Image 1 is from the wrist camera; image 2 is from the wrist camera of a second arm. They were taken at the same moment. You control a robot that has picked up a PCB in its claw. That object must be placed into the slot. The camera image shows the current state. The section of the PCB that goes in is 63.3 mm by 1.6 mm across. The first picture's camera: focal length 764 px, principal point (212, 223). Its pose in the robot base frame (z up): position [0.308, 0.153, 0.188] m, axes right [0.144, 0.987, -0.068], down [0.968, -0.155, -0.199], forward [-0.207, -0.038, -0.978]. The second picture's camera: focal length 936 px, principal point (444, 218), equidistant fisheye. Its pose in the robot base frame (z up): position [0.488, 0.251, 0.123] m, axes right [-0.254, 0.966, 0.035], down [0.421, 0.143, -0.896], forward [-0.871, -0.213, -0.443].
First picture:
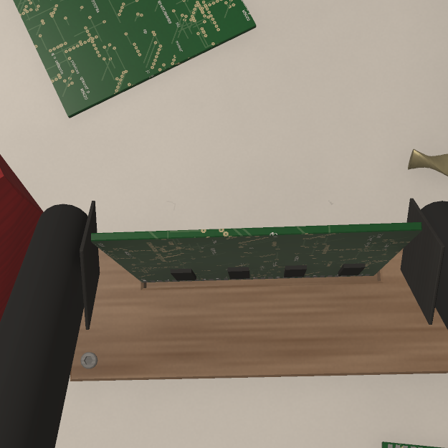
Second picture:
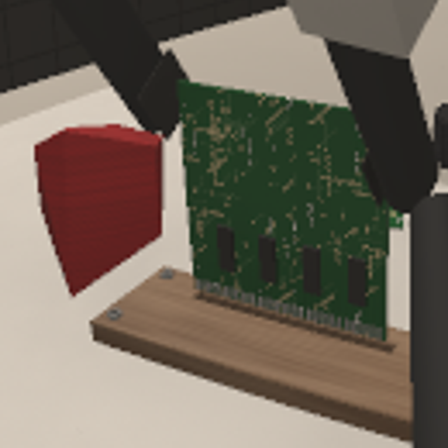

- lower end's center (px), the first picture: (256, 276)
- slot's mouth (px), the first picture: (260, 277)
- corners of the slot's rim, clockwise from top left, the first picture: (143, 274), (380, 266), (380, 280), (143, 287)
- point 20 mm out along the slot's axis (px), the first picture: (260, 267)
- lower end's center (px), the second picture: (286, 313)
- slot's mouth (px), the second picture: (289, 320)
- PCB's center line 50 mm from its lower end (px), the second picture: (279, 150)
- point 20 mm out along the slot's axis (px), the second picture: (286, 259)
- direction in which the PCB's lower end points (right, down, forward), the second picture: [-0.04, 0.90, 0.44]
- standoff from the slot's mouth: 2.1 mm
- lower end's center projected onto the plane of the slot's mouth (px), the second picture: (286, 319)
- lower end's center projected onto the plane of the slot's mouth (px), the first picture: (256, 277)

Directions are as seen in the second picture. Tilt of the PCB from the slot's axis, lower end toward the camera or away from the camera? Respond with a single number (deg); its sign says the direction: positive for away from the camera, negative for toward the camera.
0

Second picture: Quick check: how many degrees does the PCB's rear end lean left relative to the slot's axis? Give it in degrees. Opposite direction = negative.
0

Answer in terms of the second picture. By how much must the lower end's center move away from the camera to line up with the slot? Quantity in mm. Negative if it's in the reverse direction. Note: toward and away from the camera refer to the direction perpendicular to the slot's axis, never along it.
-0.6

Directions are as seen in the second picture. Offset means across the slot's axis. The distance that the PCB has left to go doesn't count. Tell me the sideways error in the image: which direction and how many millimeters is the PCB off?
Left, 0.9 mm

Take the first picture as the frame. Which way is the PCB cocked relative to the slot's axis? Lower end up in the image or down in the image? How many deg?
0 degrees
